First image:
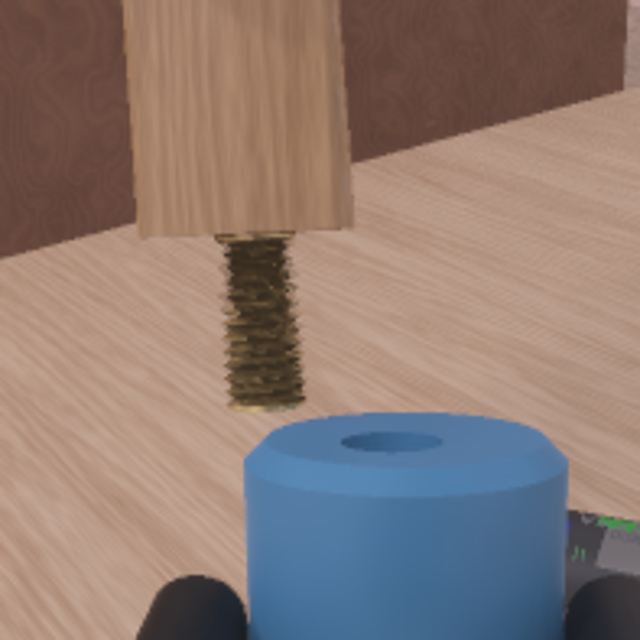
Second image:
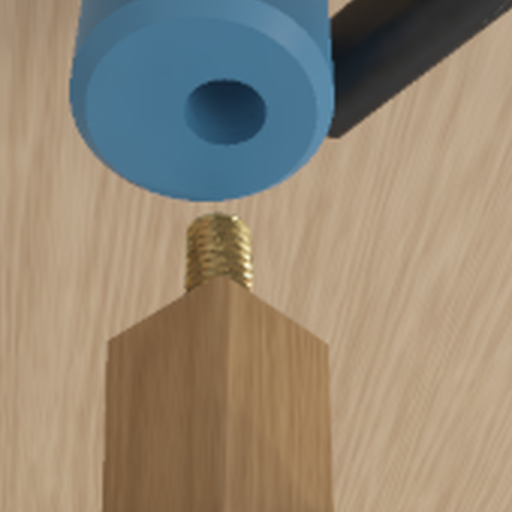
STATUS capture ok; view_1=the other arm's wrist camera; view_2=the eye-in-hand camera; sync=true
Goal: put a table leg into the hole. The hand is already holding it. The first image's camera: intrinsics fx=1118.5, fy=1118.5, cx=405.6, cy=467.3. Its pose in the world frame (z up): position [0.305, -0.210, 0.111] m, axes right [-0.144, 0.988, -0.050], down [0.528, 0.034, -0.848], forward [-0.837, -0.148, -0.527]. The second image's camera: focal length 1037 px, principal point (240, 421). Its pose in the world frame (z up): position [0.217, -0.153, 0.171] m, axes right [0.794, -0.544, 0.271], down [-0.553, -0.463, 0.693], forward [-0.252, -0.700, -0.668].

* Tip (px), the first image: (267, 406)
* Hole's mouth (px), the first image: (392, 441)
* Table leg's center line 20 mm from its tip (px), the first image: (255, 236)
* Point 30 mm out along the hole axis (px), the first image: (391, 151)
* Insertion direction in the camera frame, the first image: [0.00, 0.97, 0.22]
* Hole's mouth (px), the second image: (225, 113)
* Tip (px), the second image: (218, 233)
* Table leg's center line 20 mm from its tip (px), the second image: (218, 343)
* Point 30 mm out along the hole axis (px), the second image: (221, 286)
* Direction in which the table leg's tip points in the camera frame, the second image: [-0.01, -0.86, 0.51]
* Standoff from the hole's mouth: 1.2 mm
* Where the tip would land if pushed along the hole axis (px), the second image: (218, 227)
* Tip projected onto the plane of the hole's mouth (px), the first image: (267, 416)

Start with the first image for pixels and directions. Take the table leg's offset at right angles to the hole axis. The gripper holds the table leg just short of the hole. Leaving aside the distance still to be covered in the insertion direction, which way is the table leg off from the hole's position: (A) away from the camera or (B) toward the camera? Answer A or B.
A

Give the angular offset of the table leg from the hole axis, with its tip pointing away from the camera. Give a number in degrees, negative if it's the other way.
-1

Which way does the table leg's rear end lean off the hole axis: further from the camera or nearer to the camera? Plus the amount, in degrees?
1 degree further

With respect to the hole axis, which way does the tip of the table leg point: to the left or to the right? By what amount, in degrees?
3 degrees right

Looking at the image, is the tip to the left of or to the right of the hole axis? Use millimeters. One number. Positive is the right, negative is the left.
-14.0

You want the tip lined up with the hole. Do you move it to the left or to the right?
Right
